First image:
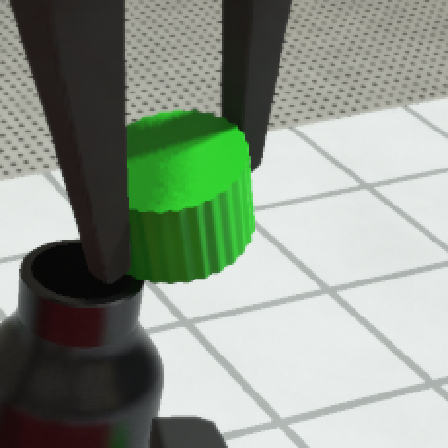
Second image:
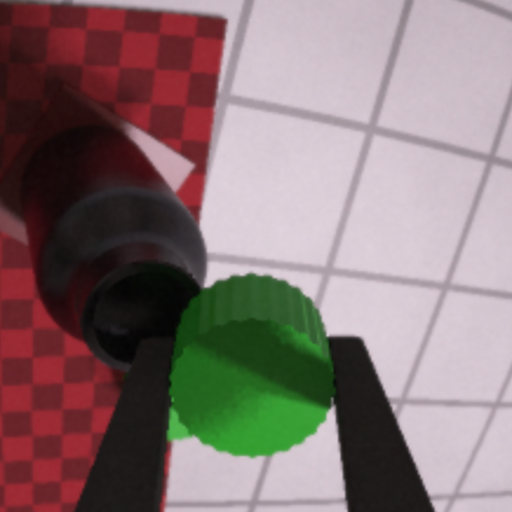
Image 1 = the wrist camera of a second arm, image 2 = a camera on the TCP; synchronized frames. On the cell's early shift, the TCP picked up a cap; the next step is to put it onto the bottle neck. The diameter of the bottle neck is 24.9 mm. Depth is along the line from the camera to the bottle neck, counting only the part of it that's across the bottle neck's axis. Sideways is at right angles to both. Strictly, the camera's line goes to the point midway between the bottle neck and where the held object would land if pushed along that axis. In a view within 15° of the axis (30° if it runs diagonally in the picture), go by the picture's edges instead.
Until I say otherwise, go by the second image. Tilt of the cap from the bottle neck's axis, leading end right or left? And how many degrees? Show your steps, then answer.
Leading end at (251, 340)
10 mm back along its center line: (251, 366)
If it were straight, that would be at (268, 366)
The difference has a component of 15.0 px left
At about 5.34 px/mm, that's 15.0 / 5.34 = 2.8 mm
Its tail end leans asin(2.8 / 10) = 16° that way, so its leading end points right
Answer: 16° right
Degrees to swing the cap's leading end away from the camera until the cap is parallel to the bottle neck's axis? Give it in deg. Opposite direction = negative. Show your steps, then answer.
Leading end at (251, 340)
10 mm back along its center line: (251, 366)
If it were straight, that would be at (268, 366)
The difference has a component of 6.2 px closer to the camera
At about 4.26 px/mm, that's 6.2 / 4.26 = 1.5 mm
Its tail end leans asin(1.5 / 10) = 9° that way, so its leading end points farther from the camera
Answer: -9
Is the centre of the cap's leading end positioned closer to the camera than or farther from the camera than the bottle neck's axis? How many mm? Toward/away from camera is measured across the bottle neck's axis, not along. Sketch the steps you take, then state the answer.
The second image: leading end at (251, 340), bottle neck at (145, 319)
The first image: leading end at (179, 231), bottle neck at (82, 270)
Let g be the gap along the axis, d the offset away from the second image's camera, and s the offset to the right in the second image
s ≈ 16.0 mm
In the second image it looks 12.5 mm out along the axis: 0.5 g + 0.86 d - 0.09 s = 12.5
In the first image it looks 9.5 mm out along the axis: 0.84 g - 0.19 d + 0.5 s = 9.5
Solving: g = 4.8 mm, d = 13.4 mm
Answer: 13.4 mm farther
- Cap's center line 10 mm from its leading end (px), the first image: (174, 194)
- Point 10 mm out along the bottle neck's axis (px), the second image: (156, 344)
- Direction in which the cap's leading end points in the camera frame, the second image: [0.00, -0.50, 0.86]
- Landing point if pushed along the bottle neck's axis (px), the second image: (243, 329)
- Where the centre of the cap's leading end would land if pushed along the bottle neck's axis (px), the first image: (175, 252)
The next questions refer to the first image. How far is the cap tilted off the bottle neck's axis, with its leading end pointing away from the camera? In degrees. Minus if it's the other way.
13
